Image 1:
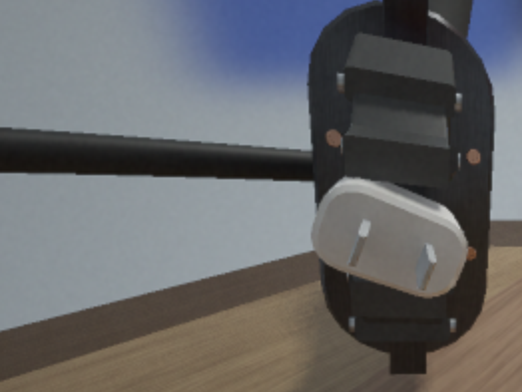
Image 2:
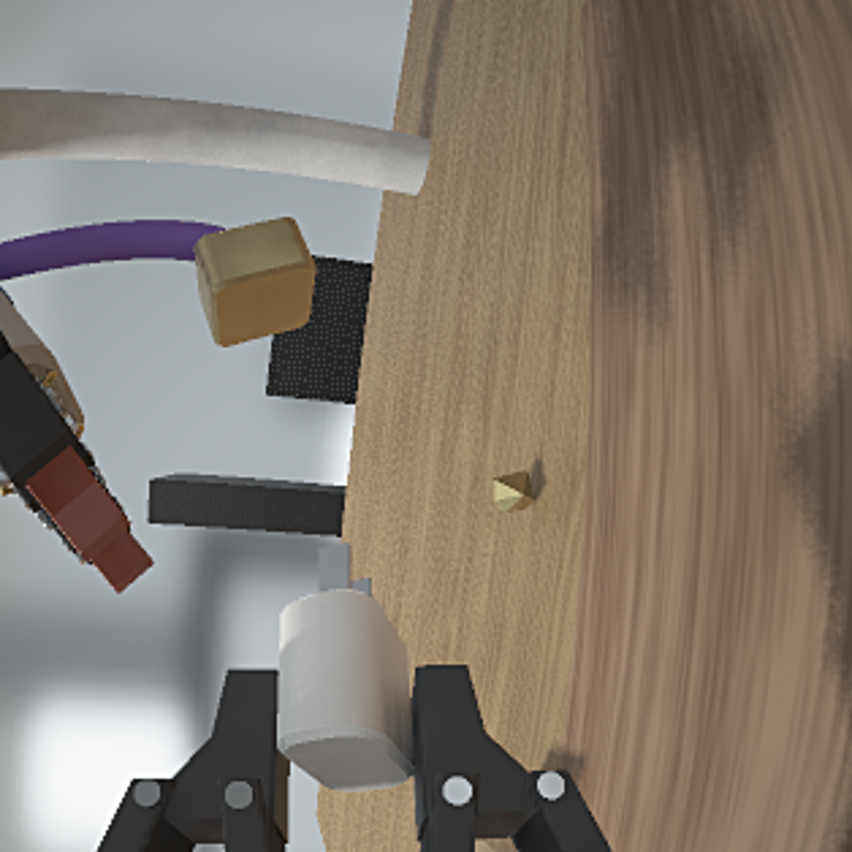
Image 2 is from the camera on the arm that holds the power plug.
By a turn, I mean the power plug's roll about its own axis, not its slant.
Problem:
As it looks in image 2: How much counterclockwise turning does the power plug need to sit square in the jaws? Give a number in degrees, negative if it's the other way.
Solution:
-19.3
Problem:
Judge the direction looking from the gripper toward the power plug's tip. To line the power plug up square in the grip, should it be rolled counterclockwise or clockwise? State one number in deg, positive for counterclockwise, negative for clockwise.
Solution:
-19.3
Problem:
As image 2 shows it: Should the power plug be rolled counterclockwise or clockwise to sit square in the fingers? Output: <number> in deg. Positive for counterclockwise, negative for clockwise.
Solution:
-19.3
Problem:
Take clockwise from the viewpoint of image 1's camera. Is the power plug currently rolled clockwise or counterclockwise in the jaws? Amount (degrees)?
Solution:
Clockwise, 19.3°
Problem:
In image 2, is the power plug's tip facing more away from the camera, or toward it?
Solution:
Away
